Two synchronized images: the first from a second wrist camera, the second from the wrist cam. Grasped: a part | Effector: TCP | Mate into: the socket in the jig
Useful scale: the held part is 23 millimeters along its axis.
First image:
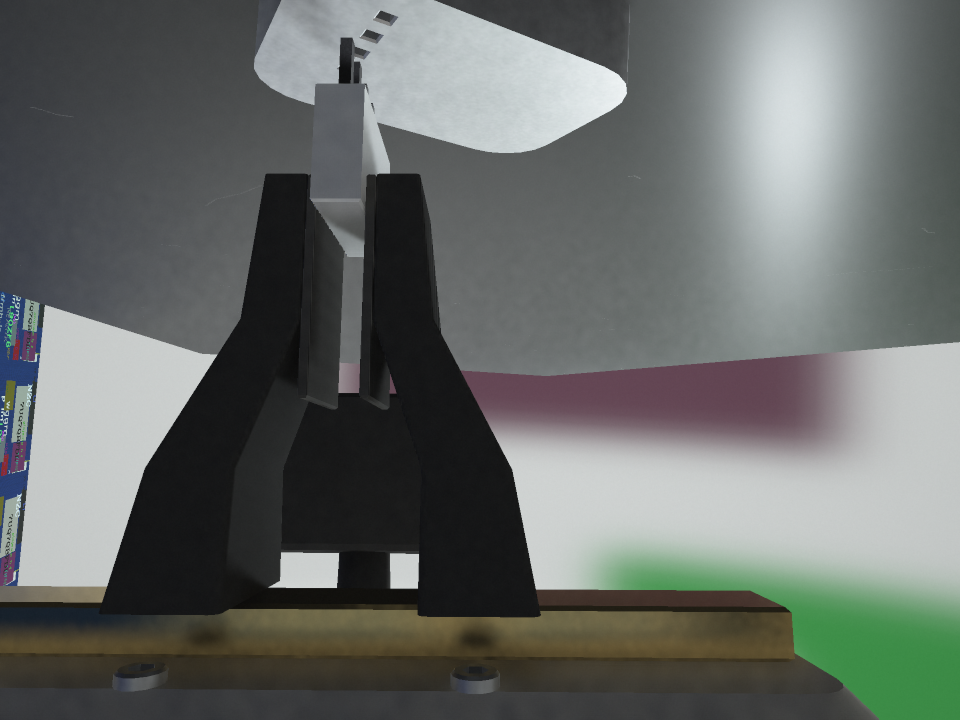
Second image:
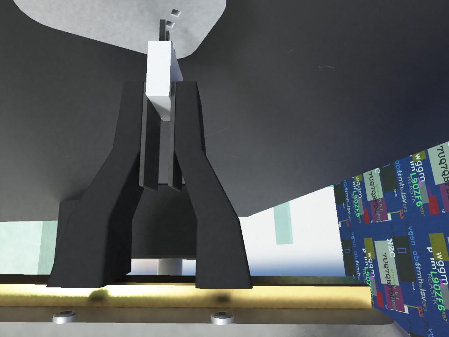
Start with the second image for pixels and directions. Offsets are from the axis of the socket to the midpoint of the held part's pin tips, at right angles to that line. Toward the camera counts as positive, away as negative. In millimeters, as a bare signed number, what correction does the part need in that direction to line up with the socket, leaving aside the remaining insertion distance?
-1.5
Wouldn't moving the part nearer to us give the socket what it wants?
No
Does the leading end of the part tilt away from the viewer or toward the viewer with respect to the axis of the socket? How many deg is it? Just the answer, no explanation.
Toward, 6°
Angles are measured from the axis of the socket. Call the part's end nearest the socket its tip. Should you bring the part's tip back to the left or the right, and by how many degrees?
The left, 2°
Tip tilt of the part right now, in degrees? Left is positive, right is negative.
-2°
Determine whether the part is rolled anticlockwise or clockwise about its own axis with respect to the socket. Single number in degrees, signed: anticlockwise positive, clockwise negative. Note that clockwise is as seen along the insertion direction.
31
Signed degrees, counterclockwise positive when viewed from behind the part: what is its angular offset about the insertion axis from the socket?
+31
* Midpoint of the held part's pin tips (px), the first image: (359, 76)
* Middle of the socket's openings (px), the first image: (364, 44)
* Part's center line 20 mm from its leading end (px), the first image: (353, 211)
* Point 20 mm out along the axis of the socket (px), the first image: (355, 185)
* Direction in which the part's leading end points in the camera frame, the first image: [0.00, -0.99, 0.16]
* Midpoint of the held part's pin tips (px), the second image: (168, 37)
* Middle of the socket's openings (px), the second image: (166, 29)
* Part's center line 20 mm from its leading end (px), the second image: (166, 99)
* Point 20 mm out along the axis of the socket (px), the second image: (166, 87)
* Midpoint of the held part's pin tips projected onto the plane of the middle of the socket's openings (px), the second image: (168, 26)
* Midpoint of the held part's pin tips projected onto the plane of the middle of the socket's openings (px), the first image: (360, 49)
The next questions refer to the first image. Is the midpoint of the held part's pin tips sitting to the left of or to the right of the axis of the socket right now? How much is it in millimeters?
Left, 0.5 mm
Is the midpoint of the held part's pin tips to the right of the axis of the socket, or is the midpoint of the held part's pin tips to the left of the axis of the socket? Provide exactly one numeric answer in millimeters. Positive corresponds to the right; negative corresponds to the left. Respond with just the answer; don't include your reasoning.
-0.5
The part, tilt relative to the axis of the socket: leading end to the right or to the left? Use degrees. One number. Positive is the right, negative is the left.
-2
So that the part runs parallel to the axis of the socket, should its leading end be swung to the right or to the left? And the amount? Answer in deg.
Right, 2°
